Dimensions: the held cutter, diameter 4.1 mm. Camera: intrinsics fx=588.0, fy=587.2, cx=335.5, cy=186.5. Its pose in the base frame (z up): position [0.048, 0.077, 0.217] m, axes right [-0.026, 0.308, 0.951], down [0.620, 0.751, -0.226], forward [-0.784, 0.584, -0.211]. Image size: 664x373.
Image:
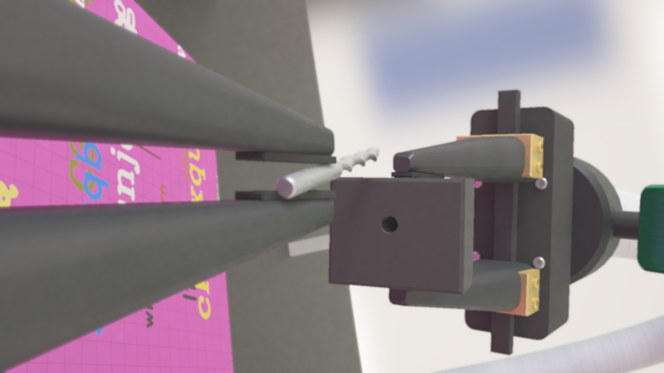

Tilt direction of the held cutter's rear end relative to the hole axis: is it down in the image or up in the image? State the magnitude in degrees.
9 degrees down
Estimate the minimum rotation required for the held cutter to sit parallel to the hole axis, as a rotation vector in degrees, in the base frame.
[-2, -1, -8]
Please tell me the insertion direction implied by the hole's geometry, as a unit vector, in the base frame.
[-0.75, 0.65, 0.14]
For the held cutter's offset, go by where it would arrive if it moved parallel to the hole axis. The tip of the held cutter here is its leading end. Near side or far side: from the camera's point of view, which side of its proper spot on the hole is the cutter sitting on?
Far side
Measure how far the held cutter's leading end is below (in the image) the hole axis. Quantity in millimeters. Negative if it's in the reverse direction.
-19.5
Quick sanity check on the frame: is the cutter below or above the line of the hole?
Above
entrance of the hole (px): [389, 224]
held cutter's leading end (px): [375, 153]
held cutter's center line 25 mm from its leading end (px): [345, 165]
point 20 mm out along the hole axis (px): [367, 230]
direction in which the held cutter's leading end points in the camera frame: [0.35, -0.16, 0.92]
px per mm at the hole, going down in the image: 3.7
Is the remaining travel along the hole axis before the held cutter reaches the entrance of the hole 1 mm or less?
yes
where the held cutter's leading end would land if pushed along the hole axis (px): [376, 154]
